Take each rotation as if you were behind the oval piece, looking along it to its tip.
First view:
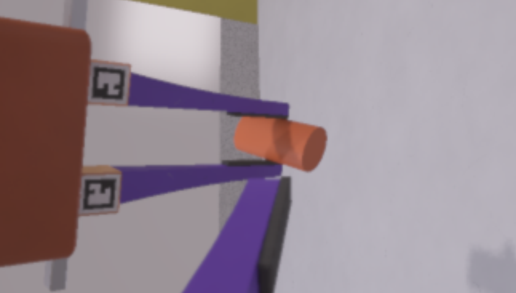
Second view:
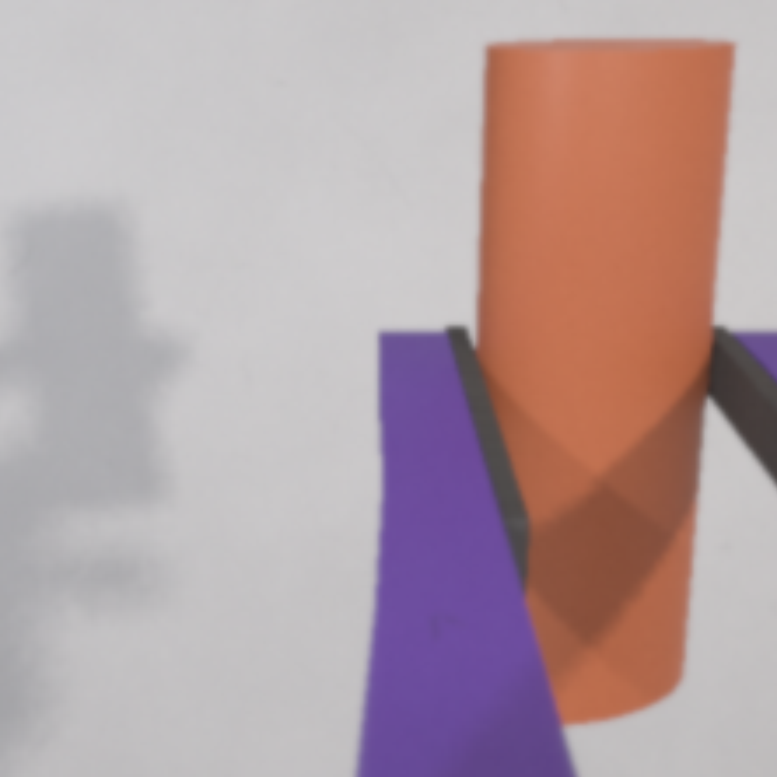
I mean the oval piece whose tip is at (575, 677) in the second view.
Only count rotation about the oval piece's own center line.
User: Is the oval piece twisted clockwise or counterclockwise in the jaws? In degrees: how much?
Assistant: Counterclockwise, 18°
